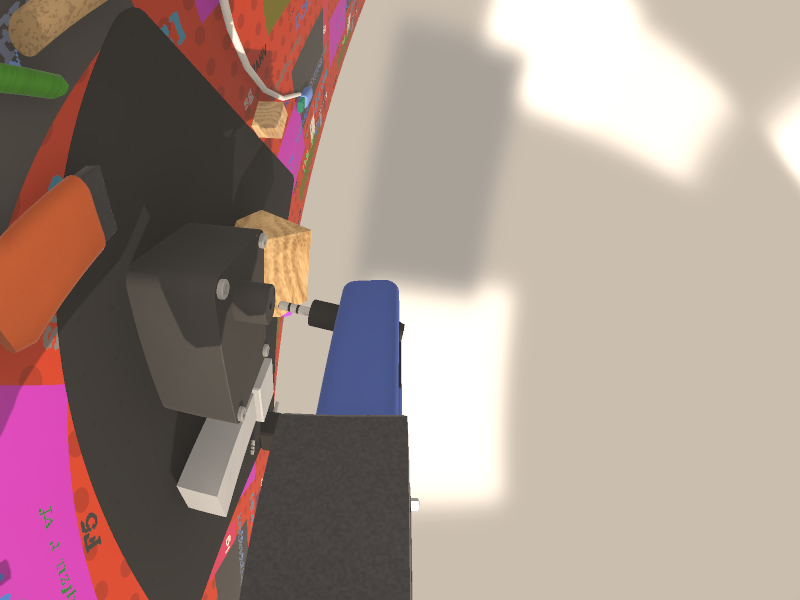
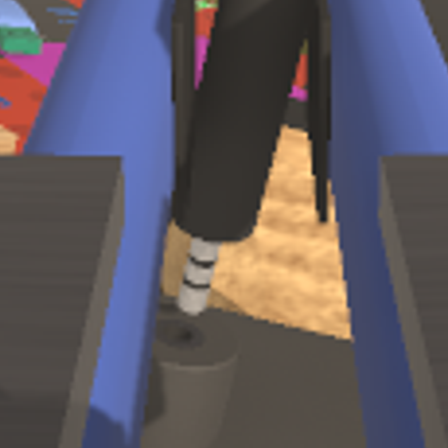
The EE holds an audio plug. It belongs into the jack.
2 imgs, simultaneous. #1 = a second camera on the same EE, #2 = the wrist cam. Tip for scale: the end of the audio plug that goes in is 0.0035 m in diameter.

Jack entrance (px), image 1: [270, 304]
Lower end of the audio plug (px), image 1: [279, 304]
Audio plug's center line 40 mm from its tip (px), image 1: [377, 327]
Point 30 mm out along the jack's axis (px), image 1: [346, 314]
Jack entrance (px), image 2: [177, 333]
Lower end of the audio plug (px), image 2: [190, 307]
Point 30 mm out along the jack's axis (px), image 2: [229, 115]
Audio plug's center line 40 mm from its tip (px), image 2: [259, 27]
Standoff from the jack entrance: 0.0030 m
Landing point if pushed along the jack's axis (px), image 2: [185, 328]
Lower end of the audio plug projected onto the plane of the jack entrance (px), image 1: [272, 303]
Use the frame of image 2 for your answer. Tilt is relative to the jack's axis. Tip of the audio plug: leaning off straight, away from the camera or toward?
Away
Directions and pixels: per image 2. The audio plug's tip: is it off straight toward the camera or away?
Away, by 9°.
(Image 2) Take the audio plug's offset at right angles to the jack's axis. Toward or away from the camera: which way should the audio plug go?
Toward the camera
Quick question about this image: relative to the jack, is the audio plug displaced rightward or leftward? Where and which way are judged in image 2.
It's displaced rightward.
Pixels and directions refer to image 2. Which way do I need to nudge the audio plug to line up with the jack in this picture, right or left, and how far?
Left, 0.8 mm
